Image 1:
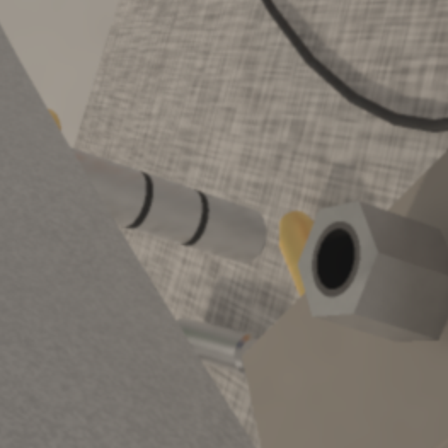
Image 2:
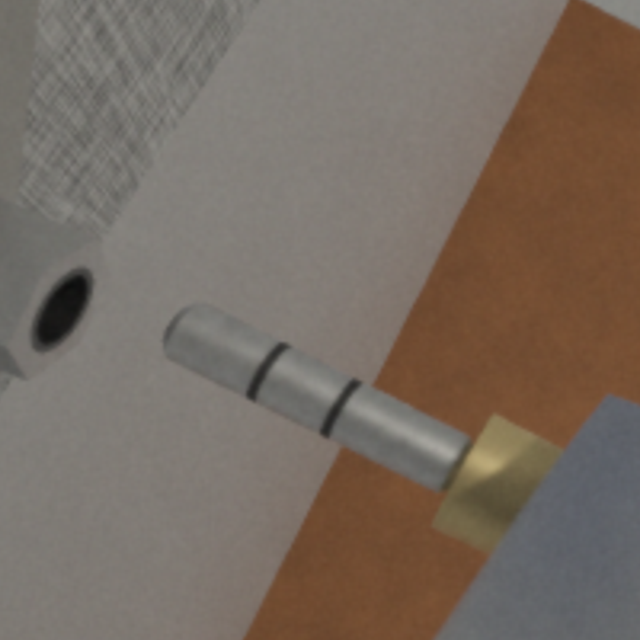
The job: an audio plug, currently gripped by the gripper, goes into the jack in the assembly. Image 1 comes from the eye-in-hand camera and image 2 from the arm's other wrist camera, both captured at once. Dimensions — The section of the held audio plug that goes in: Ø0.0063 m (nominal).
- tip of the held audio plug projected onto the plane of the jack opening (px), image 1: (321, 259)
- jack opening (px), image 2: (62, 309)
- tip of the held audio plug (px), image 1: (254, 238)
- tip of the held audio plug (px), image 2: (177, 325)
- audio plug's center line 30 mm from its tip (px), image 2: (463, 469)
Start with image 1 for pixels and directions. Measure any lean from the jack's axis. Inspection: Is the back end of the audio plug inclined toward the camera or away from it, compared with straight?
The back end is inclined 4.7° toward the camera.
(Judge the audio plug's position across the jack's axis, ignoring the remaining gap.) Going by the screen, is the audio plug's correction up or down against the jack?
The correction is up on the screen.
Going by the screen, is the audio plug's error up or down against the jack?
The error is down on the screen.
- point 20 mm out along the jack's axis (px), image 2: (273, 394)
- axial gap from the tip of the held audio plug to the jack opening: 9.5 mm
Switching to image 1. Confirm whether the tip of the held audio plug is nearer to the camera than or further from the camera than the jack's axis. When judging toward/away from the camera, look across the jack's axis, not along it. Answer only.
further
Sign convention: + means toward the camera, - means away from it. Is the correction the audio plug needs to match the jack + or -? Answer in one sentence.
The correction is +.
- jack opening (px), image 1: (335, 258)
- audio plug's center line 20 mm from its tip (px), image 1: (110, 191)
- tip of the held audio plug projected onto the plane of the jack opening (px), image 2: (75, 284)
